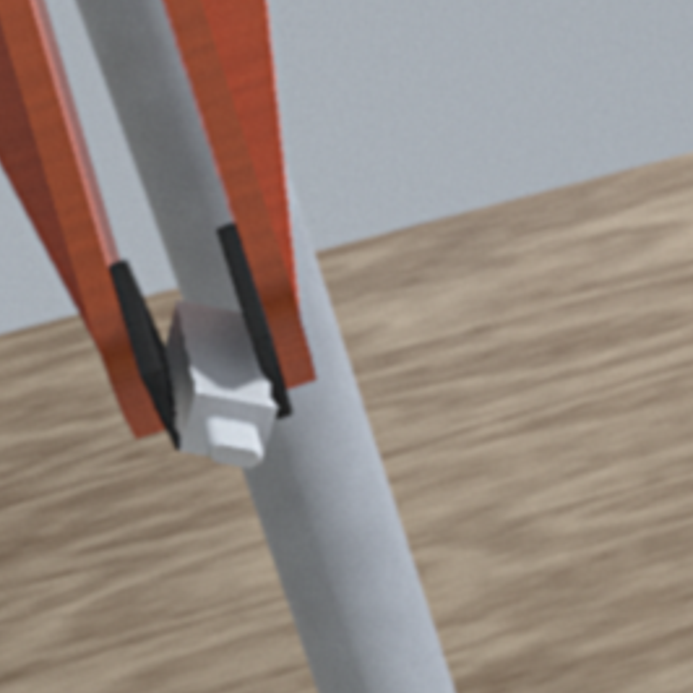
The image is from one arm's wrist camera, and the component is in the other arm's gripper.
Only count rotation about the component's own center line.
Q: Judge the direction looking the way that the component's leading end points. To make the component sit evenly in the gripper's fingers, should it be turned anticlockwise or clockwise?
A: clockwise
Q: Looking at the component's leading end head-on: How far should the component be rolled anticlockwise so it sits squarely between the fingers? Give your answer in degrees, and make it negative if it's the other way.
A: 31
